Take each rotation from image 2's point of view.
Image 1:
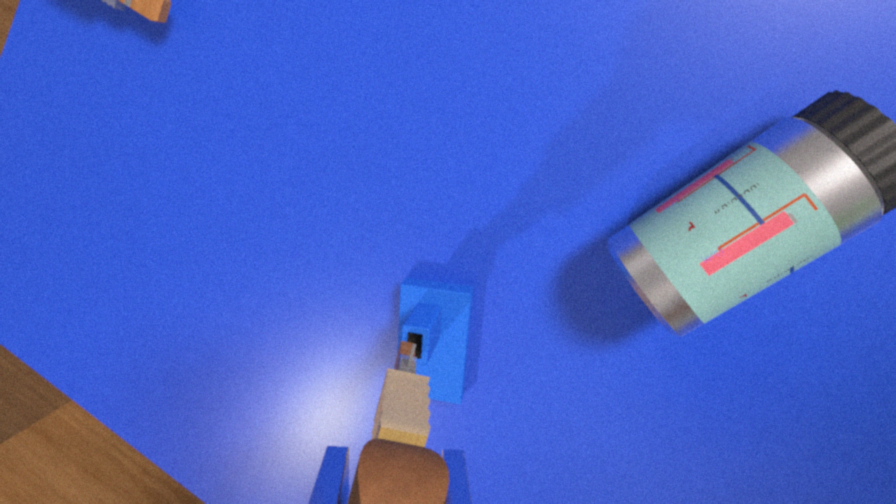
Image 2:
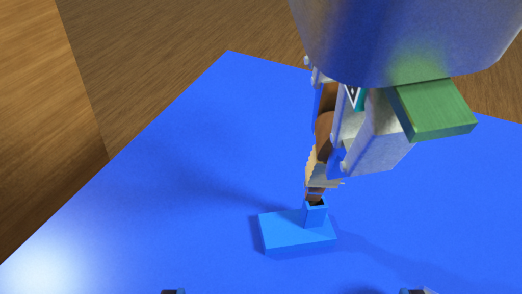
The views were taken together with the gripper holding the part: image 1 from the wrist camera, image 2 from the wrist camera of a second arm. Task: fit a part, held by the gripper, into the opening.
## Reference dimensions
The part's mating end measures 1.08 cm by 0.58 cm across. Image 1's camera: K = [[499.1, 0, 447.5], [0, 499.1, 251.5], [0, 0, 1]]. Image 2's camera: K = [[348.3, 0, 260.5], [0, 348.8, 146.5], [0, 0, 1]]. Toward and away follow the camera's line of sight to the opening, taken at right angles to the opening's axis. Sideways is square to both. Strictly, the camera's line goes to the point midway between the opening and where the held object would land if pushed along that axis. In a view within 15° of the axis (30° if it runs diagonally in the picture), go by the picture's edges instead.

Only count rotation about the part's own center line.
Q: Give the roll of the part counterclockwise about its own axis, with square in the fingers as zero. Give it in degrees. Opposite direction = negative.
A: -11
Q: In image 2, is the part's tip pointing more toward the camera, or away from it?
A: Away
